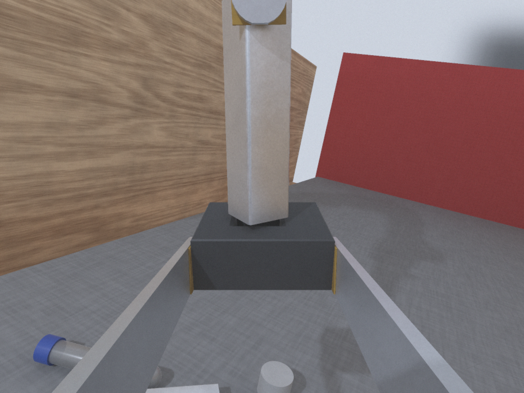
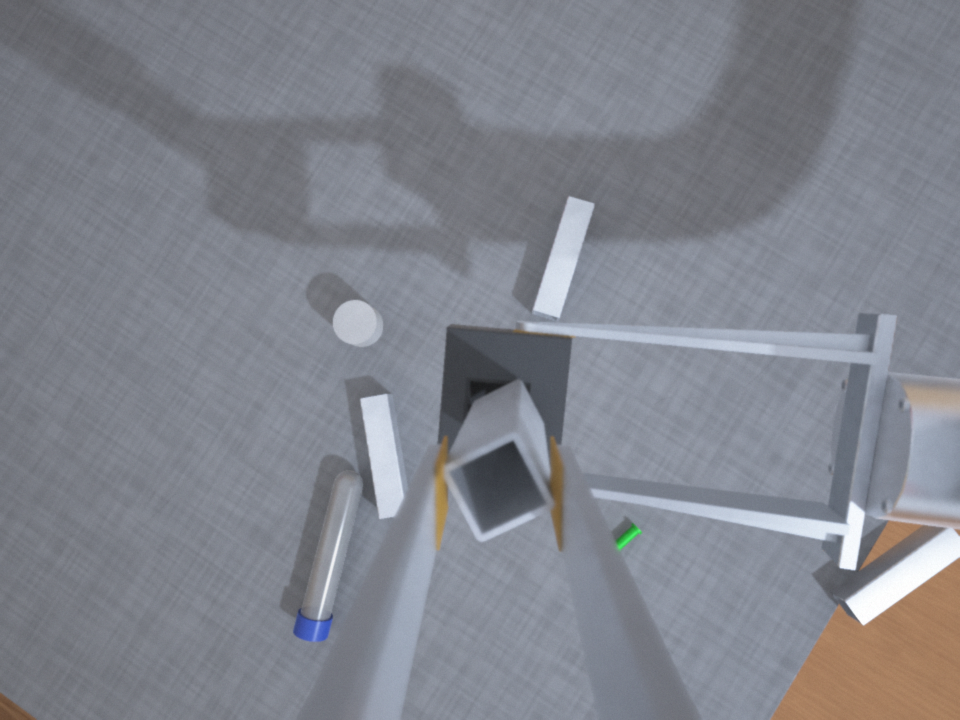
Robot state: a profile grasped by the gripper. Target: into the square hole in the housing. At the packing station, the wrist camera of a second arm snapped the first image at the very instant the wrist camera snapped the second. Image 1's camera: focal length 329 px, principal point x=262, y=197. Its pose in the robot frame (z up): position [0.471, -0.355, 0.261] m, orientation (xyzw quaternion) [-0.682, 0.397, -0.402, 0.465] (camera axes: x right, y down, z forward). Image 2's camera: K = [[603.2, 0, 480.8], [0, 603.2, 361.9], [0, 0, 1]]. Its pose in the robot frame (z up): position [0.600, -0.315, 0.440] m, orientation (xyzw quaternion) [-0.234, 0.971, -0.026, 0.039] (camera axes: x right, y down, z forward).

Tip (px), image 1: x=257, y=214
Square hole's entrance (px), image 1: x=257, y=216
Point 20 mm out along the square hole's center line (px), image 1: x=257, y=173
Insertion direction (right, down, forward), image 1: [0.00, 0.95, 0.30]
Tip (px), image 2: x=508, y=414
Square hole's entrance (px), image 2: x=495, y=411
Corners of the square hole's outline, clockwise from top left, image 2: x=470, y=381, x=526, y=386, x=521, y=441, x=465, y=436
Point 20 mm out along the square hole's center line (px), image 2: x=495, y=423
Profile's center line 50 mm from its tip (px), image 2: x=503, y=448
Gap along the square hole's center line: 2.3 mm
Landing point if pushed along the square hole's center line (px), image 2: x=508, y=412
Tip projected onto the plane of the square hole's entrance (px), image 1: x=257, y=219
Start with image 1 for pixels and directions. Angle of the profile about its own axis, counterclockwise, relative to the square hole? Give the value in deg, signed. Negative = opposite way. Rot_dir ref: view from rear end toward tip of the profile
32
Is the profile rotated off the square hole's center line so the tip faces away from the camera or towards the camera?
Towards
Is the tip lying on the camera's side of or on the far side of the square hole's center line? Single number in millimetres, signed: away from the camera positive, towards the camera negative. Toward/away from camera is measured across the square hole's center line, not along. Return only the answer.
-4.7
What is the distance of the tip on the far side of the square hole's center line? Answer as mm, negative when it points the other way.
-4.7
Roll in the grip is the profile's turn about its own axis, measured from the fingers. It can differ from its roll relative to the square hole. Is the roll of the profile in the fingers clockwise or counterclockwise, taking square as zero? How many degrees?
Counterclockwise, 27°
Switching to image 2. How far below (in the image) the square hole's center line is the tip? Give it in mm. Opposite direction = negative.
0.4
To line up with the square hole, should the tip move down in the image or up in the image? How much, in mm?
Up, 0.4 mm
